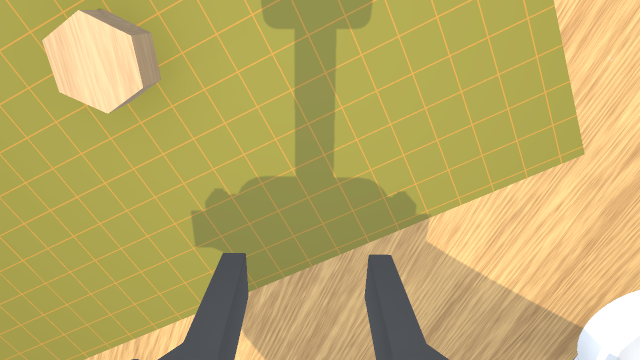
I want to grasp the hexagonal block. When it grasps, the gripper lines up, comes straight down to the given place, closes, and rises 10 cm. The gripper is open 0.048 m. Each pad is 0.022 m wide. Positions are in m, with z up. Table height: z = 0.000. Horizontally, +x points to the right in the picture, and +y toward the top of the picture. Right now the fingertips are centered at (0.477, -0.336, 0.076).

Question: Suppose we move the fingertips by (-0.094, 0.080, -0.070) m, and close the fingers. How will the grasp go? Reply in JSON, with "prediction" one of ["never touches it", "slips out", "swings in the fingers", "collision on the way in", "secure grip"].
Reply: {"prediction": "secure grip"}

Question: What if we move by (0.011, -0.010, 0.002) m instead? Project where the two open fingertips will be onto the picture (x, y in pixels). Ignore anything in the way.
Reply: (275, 298) and (392, 299)

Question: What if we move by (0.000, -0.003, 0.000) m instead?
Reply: (247, 280) and (366, 282)
